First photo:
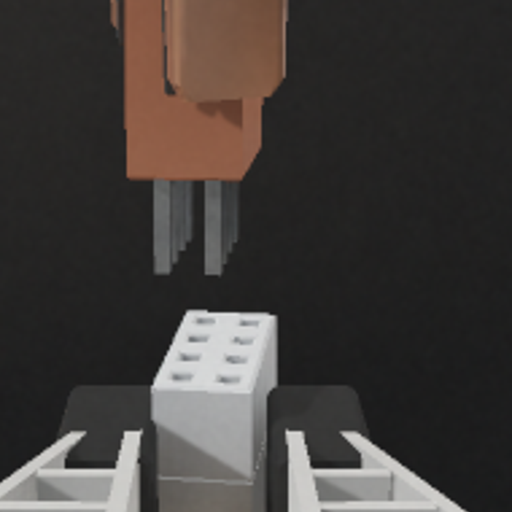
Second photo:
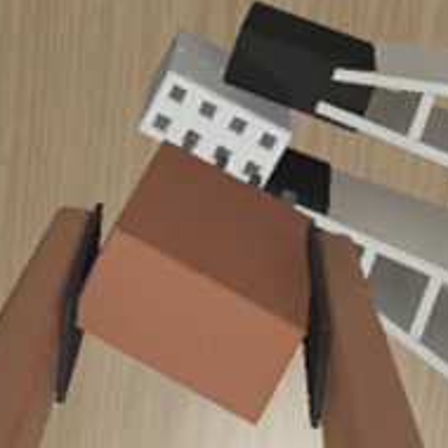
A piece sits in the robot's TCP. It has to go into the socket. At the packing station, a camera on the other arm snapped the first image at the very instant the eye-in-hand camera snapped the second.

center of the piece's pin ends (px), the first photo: (198, 255)
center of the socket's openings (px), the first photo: (216, 347)
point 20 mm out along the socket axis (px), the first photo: (213, 172)
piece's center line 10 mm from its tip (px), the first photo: (198, 161)
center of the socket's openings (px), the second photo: (214, 132)
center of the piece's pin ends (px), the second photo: (230, 185)
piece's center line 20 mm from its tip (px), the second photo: (208, 251)
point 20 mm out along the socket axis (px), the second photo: (209, 193)
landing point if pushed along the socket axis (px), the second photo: (231, 150)
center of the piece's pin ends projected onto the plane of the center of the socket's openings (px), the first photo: (201, 360)
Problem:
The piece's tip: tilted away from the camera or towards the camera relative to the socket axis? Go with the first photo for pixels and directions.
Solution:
towards
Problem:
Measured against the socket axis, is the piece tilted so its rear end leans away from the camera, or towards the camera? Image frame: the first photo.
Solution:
away
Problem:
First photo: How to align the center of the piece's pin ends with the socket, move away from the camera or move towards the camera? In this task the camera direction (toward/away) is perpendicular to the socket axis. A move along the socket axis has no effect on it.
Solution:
away
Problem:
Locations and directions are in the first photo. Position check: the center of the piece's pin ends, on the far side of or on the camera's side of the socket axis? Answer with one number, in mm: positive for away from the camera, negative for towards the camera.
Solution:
-3
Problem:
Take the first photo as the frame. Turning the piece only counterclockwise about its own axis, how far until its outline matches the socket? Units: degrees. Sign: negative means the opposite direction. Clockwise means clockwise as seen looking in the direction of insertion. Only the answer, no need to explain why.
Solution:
-2
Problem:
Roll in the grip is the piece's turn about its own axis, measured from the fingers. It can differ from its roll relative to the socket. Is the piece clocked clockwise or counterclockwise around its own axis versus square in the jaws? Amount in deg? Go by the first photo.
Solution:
21 degrees clockwise
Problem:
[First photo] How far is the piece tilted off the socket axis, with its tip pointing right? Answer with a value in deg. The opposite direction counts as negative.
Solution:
-1
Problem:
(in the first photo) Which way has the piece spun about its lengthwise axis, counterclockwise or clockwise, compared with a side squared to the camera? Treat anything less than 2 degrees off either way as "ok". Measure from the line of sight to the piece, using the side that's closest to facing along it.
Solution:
clockwise
